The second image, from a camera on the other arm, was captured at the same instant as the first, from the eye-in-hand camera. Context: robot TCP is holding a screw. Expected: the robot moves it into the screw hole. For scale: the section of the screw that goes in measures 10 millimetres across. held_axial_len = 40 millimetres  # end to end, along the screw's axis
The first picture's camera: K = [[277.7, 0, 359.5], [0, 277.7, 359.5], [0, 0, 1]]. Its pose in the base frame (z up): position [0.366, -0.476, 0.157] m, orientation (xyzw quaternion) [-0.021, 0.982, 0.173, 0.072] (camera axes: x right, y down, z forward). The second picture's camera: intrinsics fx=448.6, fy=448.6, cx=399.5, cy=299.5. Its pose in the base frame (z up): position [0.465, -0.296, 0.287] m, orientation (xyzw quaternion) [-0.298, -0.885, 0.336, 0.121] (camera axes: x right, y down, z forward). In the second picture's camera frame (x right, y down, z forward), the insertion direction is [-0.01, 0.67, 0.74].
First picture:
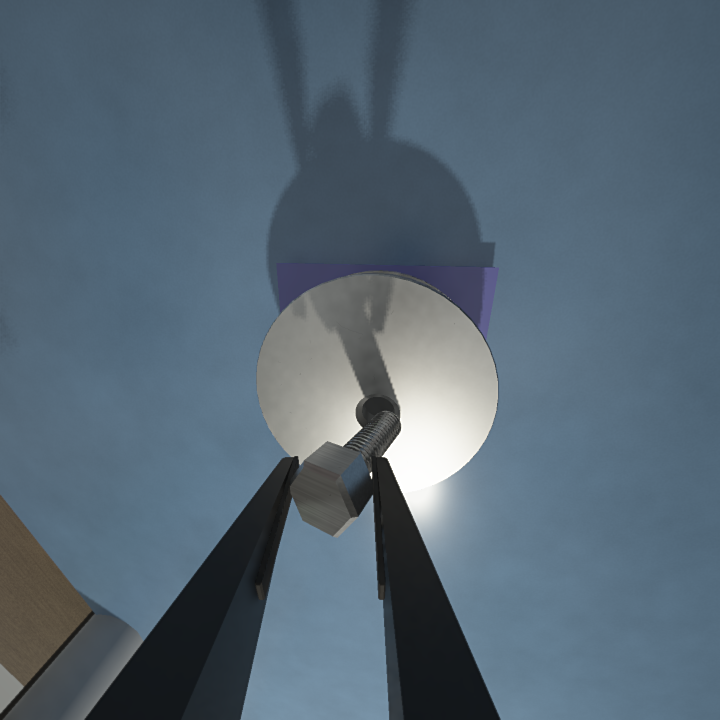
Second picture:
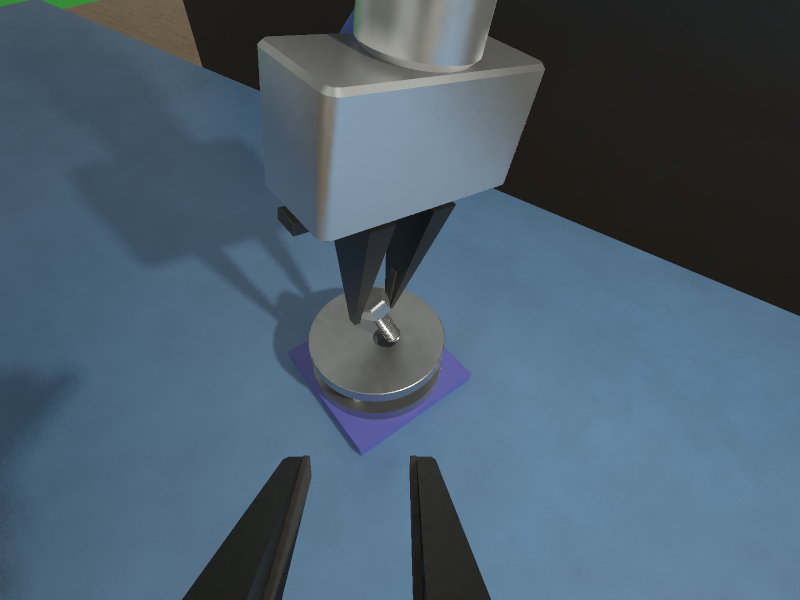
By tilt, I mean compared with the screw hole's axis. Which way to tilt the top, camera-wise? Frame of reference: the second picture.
Away from the camera.
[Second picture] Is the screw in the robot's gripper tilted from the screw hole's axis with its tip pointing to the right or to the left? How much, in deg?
18.2° right
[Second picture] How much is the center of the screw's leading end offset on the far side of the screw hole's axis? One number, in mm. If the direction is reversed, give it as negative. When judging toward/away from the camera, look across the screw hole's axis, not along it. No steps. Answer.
0.4
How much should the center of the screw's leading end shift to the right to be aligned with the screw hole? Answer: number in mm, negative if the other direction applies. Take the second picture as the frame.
-4.3
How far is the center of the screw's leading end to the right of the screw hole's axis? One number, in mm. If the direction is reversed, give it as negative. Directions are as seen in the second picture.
4.3
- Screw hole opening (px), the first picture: [377, 414]
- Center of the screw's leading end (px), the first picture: [388, 424]
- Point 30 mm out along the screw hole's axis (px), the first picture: [366, 480]
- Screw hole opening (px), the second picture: [385, 337]
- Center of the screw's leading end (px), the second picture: [393, 335]
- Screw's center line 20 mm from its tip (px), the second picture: [381, 317]
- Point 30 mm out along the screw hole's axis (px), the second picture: [385, 303]
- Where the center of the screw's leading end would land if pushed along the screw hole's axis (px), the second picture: [393, 336]
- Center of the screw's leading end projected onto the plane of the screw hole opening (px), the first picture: [388, 421]
